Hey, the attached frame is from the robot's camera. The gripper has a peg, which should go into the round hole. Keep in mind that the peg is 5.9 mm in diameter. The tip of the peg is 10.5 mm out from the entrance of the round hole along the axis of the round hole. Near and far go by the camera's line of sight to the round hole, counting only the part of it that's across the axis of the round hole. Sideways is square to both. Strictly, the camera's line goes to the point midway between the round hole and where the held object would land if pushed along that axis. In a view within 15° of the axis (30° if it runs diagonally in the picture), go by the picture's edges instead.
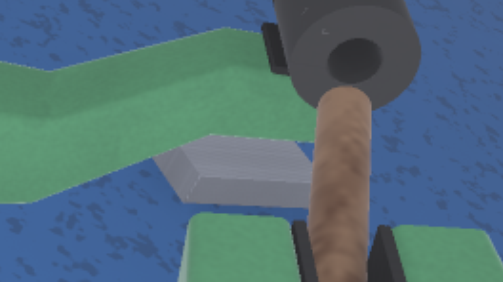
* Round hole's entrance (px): (355, 62)
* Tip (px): (344, 109)
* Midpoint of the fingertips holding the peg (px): (329, 264)
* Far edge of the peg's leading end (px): (350, 131)
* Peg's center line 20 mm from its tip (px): (338, 214)
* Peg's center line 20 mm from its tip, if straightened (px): (377, 224)
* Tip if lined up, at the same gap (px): (370, 113)
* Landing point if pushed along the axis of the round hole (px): (330, 57)

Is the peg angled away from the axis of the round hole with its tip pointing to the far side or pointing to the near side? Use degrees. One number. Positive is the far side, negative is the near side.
6.9

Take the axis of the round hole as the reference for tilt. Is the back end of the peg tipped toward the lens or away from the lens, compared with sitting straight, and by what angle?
Toward the lens, 6.9°

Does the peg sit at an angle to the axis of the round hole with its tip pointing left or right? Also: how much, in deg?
9.4° right

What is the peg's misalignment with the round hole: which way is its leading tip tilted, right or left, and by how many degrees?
Right, 9.4 degrees

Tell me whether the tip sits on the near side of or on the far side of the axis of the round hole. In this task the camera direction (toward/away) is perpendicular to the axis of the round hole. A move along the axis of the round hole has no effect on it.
Near side

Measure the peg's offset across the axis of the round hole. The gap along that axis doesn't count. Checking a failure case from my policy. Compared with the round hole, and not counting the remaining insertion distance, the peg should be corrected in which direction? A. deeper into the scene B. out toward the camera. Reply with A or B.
A
